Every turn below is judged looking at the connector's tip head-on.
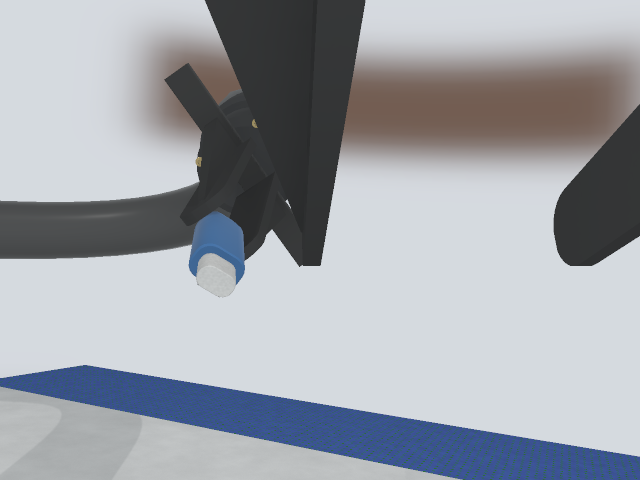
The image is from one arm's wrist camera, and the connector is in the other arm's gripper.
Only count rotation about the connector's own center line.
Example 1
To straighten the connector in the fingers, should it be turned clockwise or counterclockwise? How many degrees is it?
20° clockwise
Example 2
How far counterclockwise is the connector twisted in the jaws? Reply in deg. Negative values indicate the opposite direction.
20
